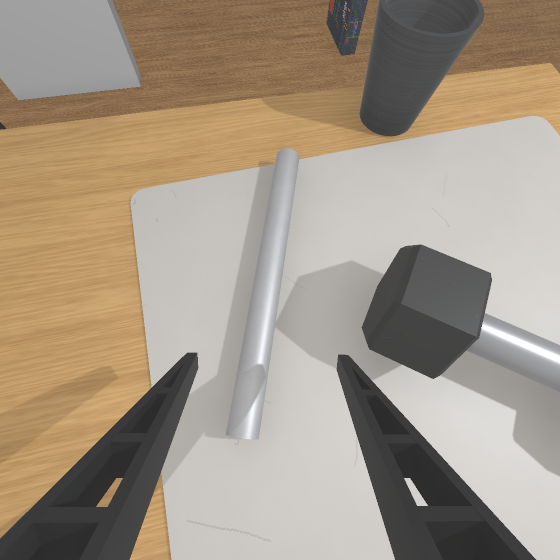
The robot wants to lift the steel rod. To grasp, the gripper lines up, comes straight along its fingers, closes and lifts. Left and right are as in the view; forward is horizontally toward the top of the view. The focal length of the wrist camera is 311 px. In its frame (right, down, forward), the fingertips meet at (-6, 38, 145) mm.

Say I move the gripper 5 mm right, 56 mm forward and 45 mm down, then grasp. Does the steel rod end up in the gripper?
Yes

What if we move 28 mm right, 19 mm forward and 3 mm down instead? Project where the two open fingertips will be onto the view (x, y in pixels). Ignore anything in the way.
(258, 322) and (387, 325)
